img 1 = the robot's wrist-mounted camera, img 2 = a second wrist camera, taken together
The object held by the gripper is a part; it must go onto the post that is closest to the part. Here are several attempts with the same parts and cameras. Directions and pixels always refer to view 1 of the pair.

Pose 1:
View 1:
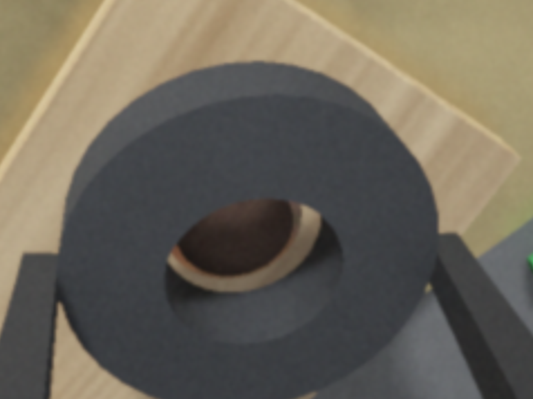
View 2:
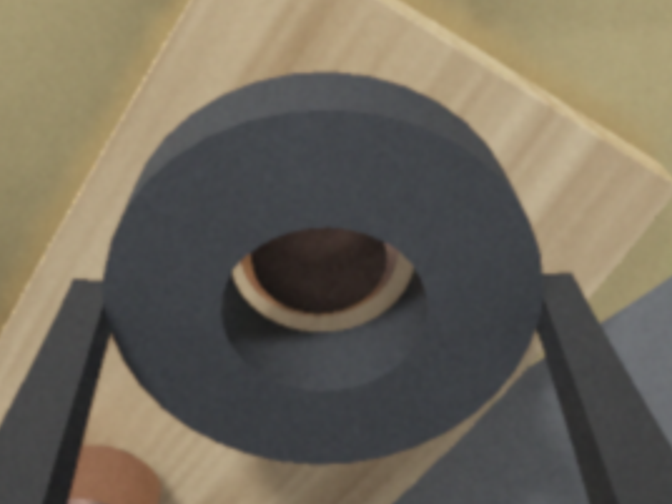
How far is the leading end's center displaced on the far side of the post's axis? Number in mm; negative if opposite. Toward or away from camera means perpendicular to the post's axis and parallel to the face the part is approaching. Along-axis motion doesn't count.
-2

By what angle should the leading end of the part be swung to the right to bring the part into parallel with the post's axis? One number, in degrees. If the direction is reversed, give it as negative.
0

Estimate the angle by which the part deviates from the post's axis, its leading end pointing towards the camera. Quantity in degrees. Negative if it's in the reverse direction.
0
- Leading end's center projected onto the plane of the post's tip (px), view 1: x=238, y=217

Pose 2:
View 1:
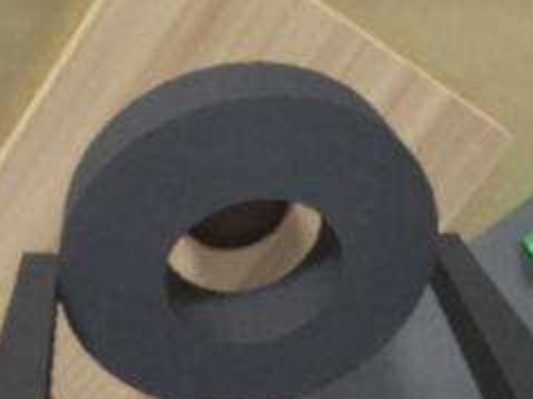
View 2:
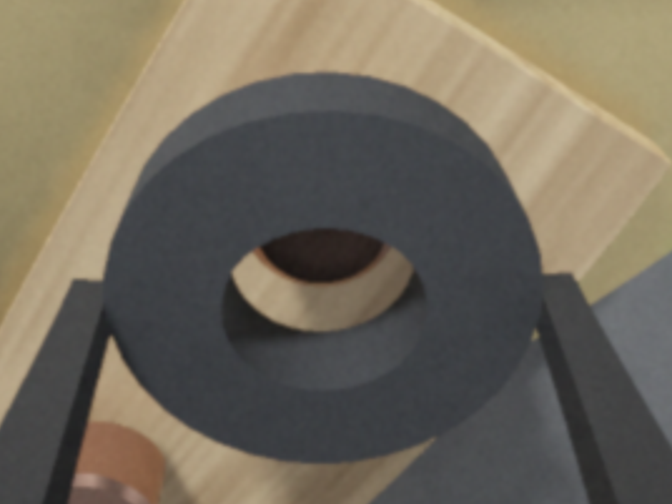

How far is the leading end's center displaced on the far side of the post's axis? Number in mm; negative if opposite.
0

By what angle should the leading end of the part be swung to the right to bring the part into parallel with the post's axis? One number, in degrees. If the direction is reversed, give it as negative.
0

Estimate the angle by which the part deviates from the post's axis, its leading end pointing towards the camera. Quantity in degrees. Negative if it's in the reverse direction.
0
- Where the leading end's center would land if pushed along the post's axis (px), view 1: x=233, y=201

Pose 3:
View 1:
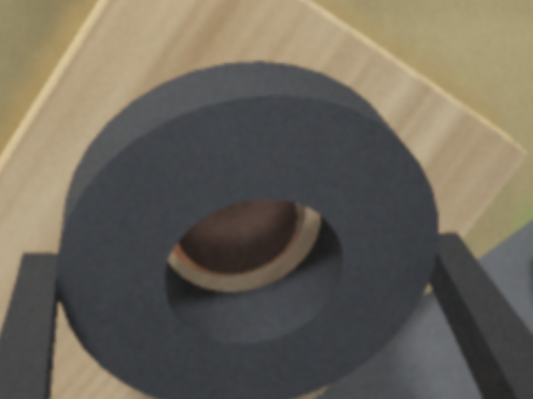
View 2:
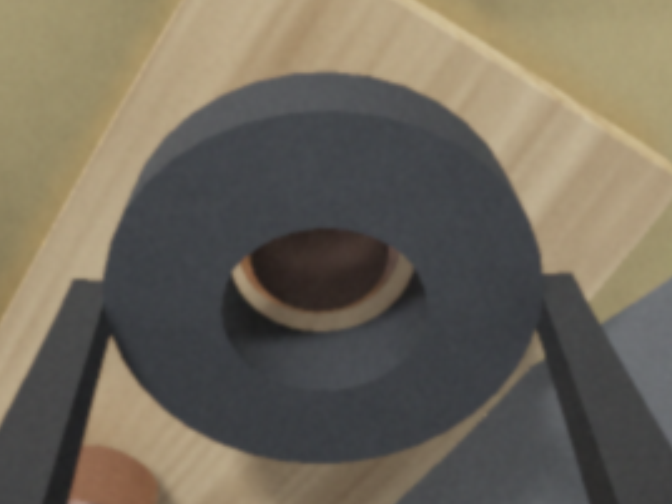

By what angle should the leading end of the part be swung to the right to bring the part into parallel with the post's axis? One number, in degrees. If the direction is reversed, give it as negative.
0

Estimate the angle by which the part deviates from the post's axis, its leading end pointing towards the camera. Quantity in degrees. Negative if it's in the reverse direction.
0
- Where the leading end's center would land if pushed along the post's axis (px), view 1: x=240, y=224
